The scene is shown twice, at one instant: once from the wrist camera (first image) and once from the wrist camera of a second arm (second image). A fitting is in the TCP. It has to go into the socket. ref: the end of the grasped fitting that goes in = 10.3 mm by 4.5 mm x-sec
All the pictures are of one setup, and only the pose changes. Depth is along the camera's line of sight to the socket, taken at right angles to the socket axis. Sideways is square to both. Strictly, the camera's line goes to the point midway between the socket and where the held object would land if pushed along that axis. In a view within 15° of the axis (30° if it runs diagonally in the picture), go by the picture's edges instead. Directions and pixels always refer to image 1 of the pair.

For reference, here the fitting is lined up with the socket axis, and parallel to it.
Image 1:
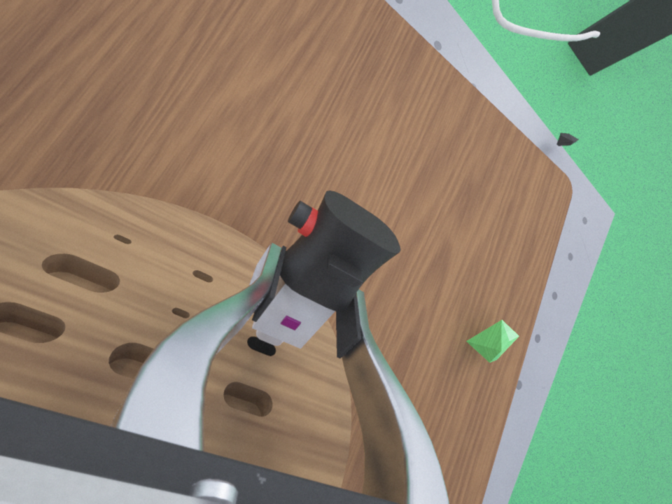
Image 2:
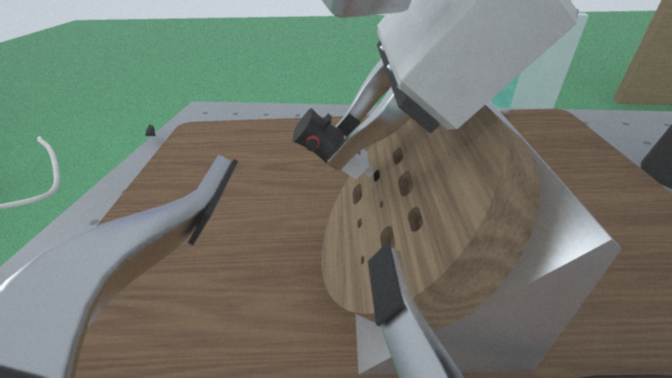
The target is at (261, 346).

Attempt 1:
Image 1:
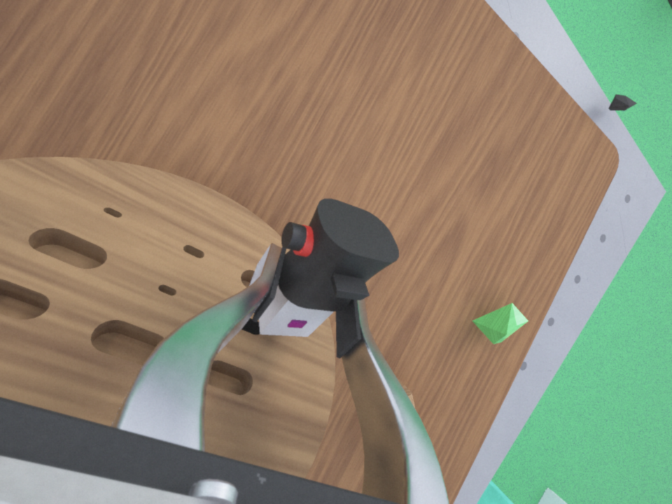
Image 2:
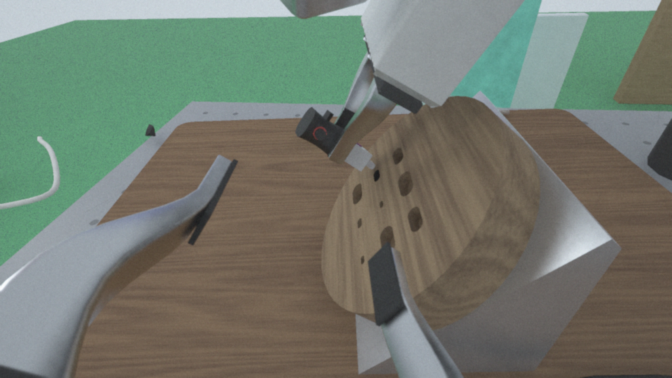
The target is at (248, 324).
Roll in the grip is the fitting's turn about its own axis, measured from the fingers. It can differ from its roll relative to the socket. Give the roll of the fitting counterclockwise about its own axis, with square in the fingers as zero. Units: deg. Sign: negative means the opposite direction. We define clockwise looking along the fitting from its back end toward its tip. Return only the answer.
20
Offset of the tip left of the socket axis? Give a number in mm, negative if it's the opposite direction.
-8
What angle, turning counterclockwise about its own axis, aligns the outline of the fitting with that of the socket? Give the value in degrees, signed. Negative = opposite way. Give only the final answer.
-20
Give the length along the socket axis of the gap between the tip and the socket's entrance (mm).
4 mm

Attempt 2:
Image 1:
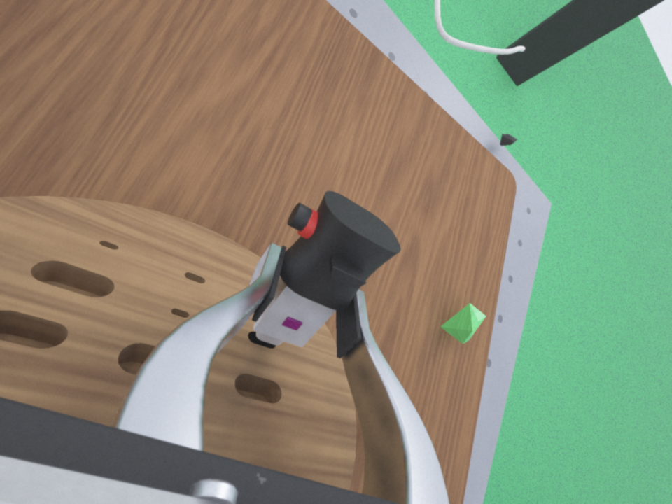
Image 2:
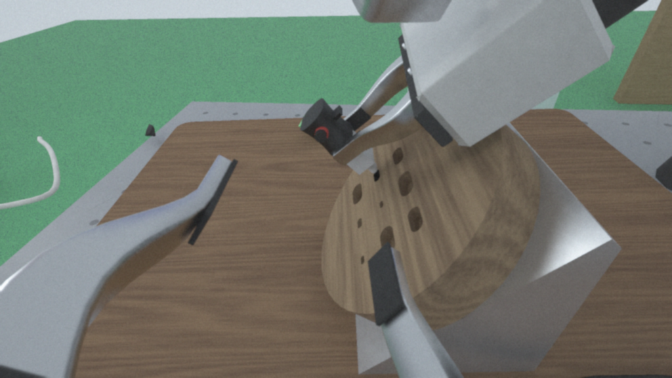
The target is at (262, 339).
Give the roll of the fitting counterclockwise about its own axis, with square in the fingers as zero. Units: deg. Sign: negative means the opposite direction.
5
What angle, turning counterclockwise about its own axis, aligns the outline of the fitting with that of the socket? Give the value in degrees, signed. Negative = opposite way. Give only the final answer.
1
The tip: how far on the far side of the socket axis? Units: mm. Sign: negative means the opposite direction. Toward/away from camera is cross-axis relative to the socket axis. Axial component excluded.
-3
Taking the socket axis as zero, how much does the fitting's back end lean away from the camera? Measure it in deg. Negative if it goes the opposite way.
-6
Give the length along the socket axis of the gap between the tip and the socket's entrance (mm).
5 mm

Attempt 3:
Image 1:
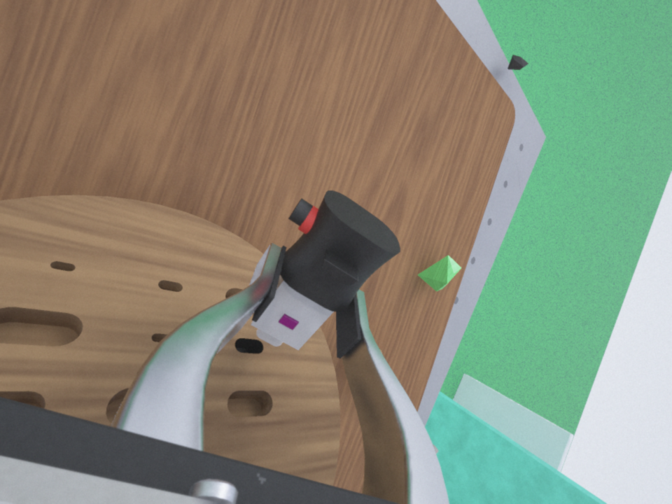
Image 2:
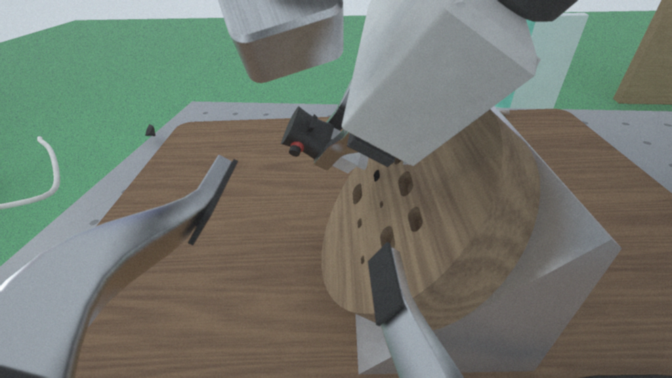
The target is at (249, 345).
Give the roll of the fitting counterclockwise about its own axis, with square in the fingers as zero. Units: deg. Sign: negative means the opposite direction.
-6
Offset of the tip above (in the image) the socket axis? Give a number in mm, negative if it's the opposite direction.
-3
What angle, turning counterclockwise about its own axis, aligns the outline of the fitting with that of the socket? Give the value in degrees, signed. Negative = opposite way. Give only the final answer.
26
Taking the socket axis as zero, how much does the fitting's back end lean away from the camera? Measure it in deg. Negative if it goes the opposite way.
5
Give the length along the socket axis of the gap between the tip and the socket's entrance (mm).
11 mm

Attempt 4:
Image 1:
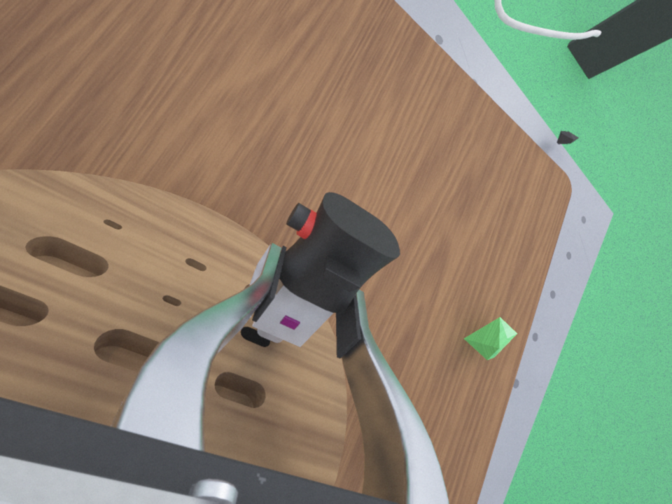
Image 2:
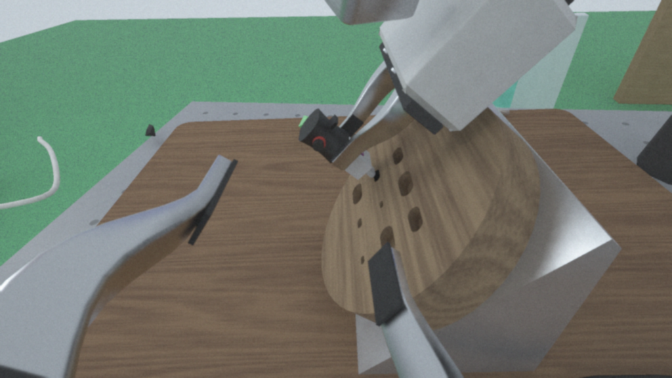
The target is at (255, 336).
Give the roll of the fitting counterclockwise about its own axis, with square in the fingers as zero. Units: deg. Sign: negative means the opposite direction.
-1
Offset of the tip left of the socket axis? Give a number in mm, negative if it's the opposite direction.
-3
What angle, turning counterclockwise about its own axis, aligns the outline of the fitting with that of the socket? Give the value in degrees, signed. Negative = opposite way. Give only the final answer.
1
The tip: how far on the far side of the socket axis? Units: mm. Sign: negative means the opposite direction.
3
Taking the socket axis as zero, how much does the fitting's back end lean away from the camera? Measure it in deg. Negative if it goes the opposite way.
-3
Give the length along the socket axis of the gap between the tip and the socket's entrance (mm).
2 mm

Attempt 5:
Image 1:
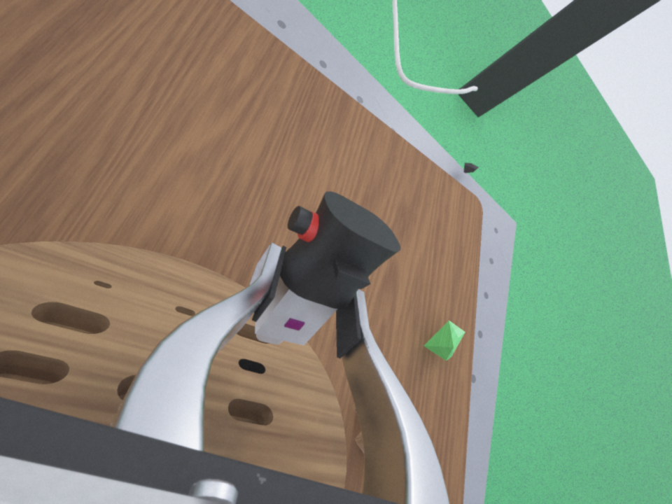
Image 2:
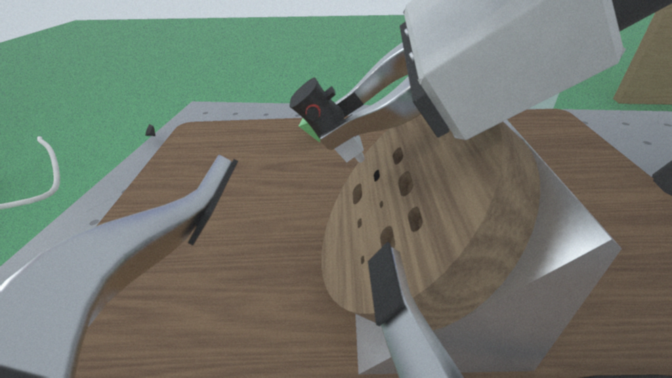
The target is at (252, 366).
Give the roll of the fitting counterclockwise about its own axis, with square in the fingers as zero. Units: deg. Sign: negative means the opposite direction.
11
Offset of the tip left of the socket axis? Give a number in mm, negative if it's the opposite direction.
1
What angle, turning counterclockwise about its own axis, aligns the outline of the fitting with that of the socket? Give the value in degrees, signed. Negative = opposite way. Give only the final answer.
-5
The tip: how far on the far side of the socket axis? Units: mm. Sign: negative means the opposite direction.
-6
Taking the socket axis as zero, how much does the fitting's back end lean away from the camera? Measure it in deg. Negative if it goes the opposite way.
-12
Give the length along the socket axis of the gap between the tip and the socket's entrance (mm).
19 mm
